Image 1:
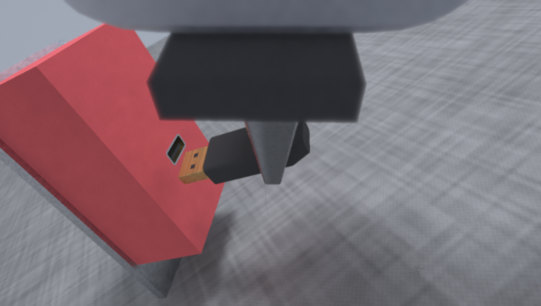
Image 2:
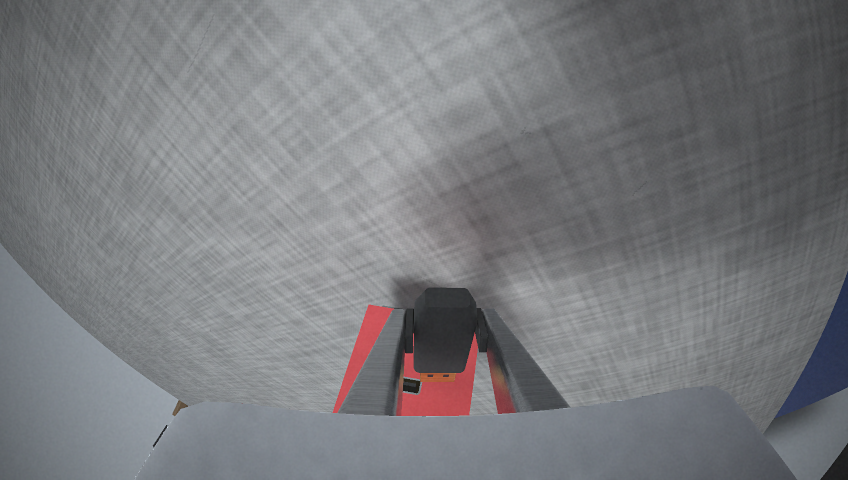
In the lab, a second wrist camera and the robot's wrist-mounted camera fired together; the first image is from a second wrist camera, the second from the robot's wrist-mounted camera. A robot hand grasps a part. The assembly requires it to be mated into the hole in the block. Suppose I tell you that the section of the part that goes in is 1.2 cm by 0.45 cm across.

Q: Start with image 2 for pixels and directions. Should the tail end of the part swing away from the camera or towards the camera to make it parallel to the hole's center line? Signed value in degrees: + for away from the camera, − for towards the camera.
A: 0
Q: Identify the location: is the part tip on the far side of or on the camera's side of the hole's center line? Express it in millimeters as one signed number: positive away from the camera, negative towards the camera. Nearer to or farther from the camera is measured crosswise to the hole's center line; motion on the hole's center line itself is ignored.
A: -0.3
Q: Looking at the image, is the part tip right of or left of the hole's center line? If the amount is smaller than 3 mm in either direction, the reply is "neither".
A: Right
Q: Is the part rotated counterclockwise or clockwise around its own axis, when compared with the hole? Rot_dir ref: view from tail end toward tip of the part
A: Counterclockwise
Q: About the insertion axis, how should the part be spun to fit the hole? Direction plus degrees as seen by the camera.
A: CW 10°
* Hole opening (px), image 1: (176, 149)
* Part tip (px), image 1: (184, 168)
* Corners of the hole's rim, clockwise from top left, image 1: (178, 134), (185, 144), (174, 164), (166, 154)
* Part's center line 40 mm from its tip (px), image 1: (286, 140)
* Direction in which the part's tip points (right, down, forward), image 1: [-0.91, 0.24, 0.35]
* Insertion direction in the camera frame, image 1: [-0.90, 0.25, 0.34]
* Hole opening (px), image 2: (402, 384)
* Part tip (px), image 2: (437, 376)
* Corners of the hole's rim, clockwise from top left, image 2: (387, 375), (420, 381), (418, 393), (384, 387)
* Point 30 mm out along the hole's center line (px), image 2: (398, 345)
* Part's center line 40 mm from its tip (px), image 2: (445, 312)
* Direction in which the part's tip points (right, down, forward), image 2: [-0.03, 0.72, 0.69]
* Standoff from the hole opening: 7.7 mm
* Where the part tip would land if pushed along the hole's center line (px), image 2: (436, 385)
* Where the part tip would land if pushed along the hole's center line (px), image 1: (168, 173)
